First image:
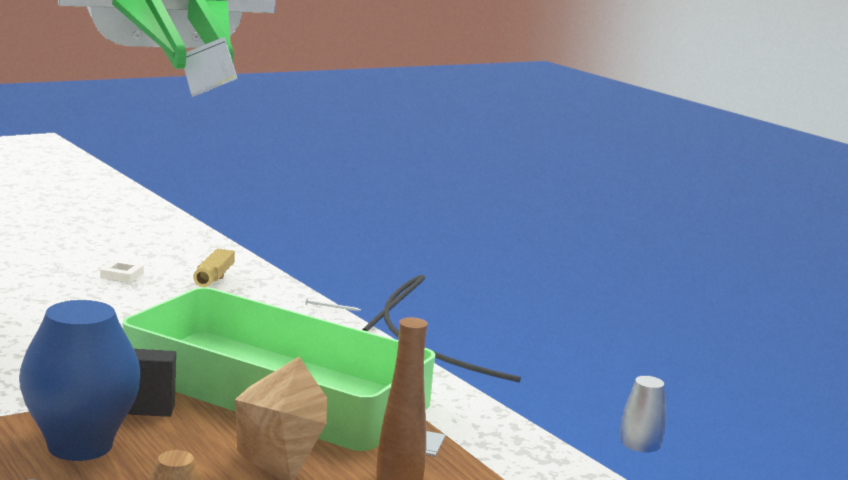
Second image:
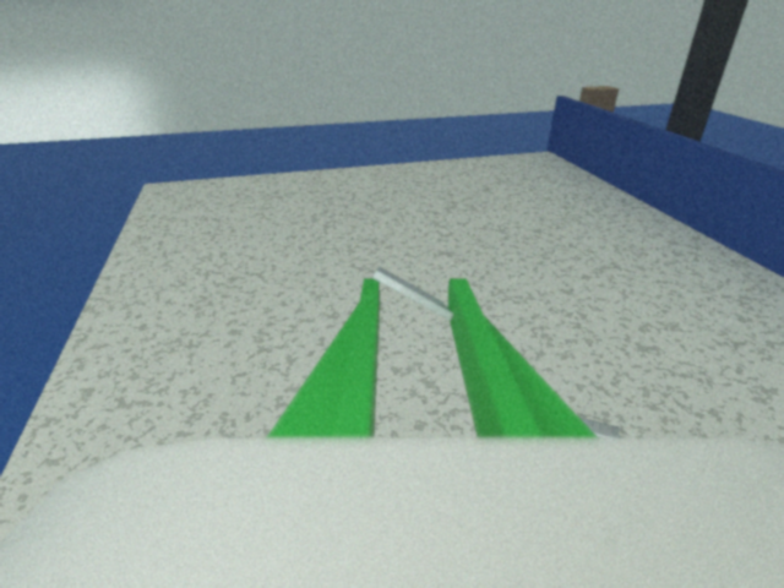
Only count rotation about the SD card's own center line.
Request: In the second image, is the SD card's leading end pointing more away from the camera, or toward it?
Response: Away
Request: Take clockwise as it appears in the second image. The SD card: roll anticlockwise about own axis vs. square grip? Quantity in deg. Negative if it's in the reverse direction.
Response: -29
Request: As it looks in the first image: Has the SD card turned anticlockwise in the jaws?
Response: Yes
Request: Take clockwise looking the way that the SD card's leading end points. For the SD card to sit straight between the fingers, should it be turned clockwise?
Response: No
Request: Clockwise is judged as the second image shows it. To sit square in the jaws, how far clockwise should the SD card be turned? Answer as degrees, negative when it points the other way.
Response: -29
